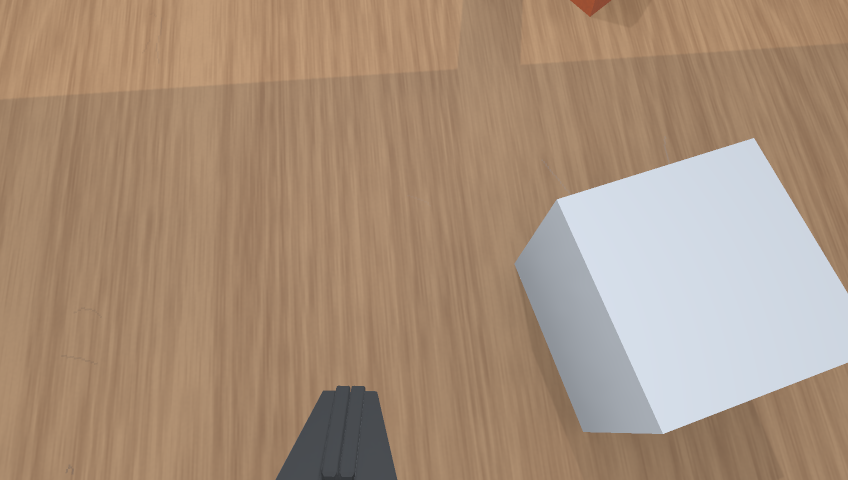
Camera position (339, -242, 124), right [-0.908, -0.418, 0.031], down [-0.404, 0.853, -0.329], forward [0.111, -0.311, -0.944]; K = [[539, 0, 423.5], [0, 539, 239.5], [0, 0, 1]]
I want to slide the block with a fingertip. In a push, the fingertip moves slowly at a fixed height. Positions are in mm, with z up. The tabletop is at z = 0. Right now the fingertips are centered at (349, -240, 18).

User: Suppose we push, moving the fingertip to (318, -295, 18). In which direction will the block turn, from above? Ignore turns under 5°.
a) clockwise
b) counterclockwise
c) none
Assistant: a

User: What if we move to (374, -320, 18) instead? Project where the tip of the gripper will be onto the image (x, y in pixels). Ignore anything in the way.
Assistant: (415, 47)
